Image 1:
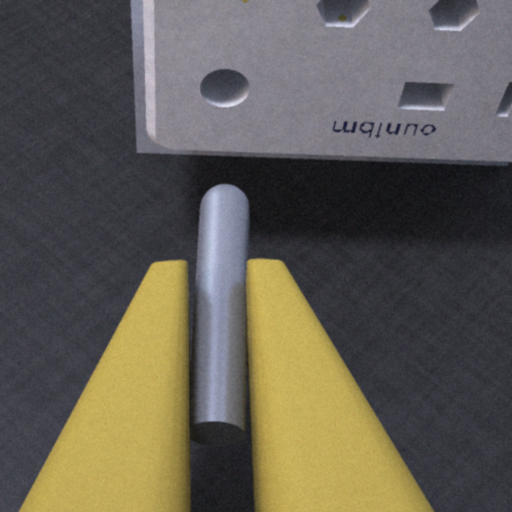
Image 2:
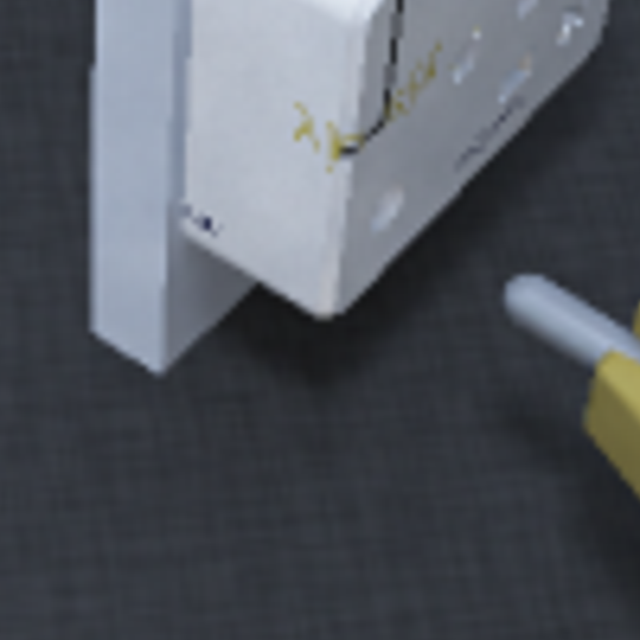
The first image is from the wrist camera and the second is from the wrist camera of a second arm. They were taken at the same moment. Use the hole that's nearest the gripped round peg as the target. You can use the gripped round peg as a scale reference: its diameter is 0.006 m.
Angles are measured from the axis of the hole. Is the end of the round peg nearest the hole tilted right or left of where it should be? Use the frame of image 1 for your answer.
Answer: right
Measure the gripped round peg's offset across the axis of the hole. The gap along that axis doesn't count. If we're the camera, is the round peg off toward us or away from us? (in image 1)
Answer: away from us
